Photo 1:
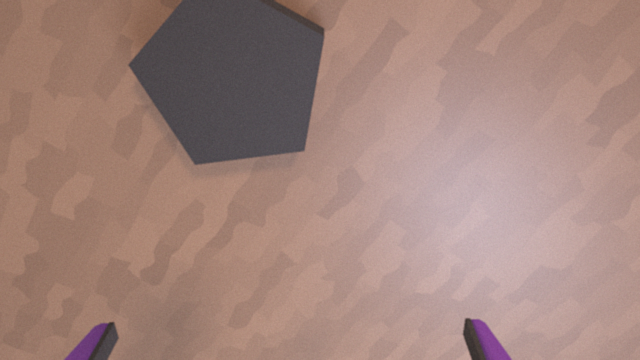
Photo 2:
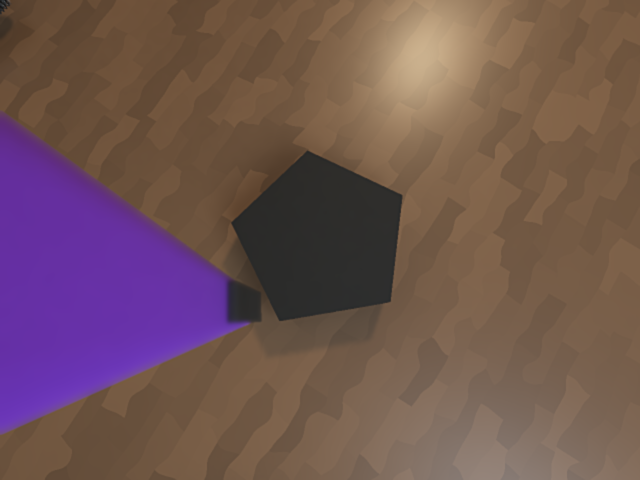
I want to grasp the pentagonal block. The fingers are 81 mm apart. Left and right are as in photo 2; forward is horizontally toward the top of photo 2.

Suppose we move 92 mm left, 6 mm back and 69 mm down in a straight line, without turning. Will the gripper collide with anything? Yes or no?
No
